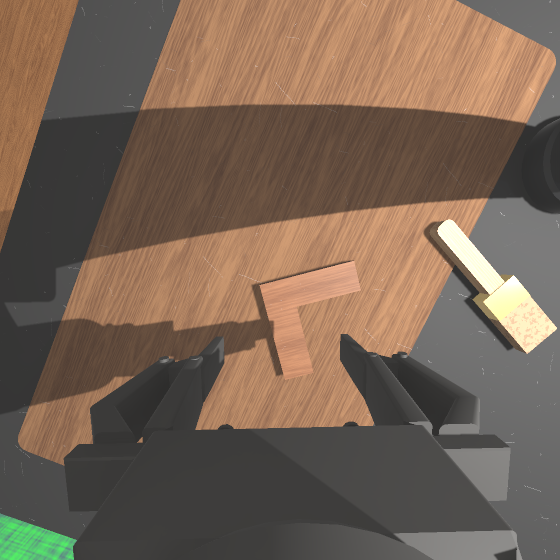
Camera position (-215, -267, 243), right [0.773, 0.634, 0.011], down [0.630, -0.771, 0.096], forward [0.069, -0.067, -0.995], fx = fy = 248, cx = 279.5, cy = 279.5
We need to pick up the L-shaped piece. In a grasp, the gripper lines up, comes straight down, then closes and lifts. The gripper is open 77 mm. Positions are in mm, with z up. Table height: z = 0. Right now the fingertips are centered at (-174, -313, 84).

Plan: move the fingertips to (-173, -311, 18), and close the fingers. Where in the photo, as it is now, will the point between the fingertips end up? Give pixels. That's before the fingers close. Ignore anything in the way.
(282, 321)

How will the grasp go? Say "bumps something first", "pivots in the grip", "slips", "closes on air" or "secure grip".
closes on air
